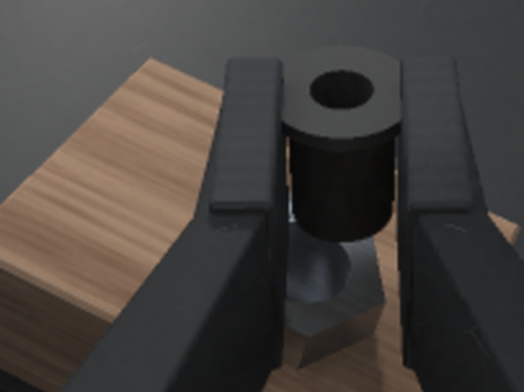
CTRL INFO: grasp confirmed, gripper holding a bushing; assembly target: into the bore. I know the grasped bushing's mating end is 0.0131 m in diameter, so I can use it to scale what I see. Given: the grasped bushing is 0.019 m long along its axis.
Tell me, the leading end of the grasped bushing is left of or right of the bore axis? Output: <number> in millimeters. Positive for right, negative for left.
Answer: 3.4
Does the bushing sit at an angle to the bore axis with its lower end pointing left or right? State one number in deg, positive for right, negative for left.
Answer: 13
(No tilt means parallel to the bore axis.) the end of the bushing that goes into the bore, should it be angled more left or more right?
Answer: left
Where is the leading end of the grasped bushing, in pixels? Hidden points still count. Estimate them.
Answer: (342, 206)
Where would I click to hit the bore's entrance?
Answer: (298, 260)
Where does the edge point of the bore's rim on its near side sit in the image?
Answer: (285, 299)
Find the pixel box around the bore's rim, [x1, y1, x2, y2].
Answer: [244, 221, 351, 302]
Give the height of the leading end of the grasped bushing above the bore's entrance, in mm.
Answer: 11.1 mm
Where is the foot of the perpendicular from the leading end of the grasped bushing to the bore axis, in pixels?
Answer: (315, 202)
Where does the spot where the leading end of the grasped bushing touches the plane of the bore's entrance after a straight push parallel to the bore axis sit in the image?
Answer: (324, 264)
